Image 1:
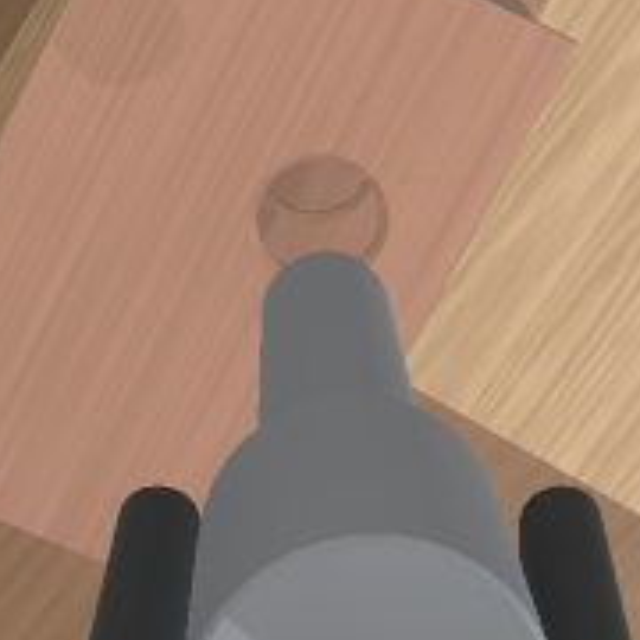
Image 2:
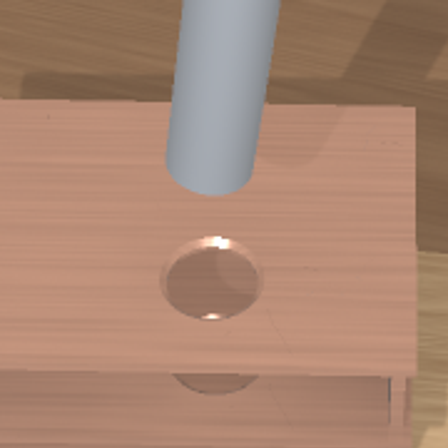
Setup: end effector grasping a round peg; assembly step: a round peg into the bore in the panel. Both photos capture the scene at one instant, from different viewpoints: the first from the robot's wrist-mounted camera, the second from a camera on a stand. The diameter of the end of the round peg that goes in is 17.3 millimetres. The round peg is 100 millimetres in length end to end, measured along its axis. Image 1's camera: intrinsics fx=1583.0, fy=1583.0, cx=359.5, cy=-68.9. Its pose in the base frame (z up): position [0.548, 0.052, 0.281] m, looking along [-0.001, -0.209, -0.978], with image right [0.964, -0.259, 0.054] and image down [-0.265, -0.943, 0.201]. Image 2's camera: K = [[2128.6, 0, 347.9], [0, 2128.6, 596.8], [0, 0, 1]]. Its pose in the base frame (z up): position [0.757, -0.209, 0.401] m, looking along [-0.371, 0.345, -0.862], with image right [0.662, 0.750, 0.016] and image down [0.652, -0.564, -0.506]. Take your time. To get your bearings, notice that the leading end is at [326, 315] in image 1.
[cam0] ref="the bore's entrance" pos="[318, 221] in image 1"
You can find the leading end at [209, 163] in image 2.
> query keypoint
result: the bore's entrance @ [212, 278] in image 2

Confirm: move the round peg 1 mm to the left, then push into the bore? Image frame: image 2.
Not yet. Tilt the round peg's tail end 8° to the left and 3° nearer to the camera, pivoting on its leading end. Then make that move, and guide it straight in.
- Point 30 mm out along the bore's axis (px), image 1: [324, 305]
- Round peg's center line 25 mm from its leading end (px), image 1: [333, 377]
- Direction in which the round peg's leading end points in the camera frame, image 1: [-0.05, -0.05, 1.00]
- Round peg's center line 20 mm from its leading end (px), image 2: [220, 85]
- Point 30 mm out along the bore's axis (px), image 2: [206, 181]
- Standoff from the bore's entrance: 35 mm
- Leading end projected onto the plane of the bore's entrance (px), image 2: [216, 277]
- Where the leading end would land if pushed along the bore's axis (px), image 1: [318, 216]
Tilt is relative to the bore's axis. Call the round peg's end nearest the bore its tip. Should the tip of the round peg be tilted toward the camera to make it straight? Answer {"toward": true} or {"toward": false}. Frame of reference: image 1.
{"toward": true}
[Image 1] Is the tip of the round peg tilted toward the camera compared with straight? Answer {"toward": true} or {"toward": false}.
{"toward": false}
